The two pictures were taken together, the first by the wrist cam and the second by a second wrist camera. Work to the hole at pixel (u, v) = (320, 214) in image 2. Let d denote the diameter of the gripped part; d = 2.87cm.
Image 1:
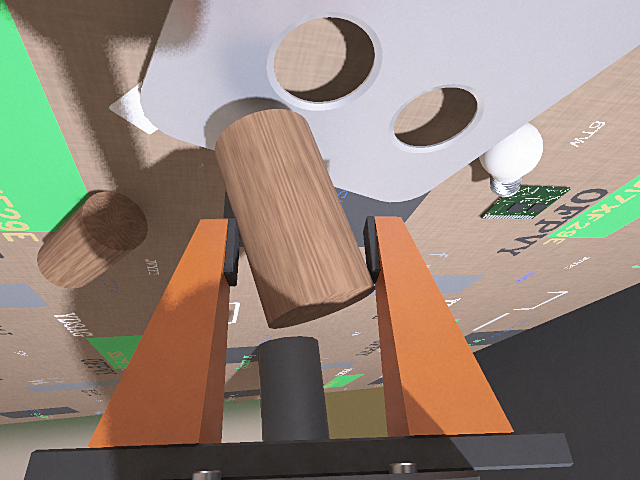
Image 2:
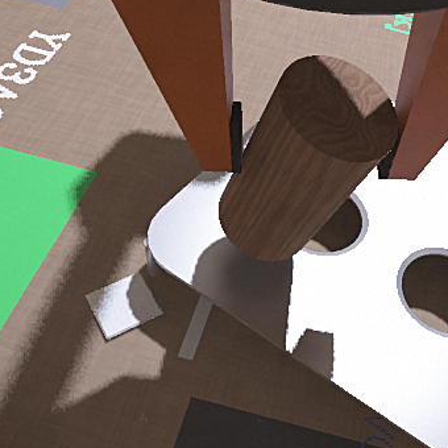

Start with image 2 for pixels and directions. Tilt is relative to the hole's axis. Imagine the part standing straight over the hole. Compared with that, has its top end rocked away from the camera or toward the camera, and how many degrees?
Toward the camera, 5 degrees.
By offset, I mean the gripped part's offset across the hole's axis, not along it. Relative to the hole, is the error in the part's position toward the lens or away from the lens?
Toward the lens
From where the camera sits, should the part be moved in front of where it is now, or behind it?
behind
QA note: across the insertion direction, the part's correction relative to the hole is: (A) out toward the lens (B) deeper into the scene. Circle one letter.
B
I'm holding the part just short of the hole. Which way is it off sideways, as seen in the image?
Left.
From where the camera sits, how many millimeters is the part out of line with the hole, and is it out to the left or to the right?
16.8 mm, to the left
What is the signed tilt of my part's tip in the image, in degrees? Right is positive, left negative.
-14°
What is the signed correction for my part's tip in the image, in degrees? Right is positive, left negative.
14°
